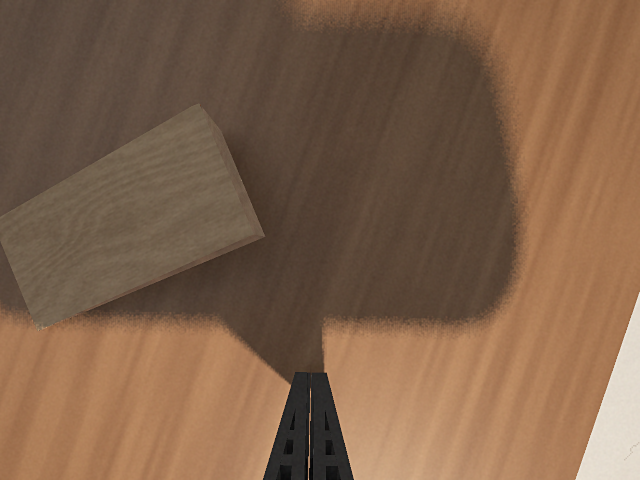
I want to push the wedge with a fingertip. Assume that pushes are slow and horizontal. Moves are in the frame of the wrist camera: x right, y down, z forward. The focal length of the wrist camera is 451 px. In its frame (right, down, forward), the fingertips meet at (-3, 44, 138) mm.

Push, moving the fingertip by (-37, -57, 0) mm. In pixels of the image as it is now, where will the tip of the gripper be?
(191, 198)

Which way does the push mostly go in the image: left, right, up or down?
up

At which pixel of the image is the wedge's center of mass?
(151, 214)

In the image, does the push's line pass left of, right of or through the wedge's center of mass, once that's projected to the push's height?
Right of it

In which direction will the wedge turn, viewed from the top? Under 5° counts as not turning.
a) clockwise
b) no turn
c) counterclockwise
c
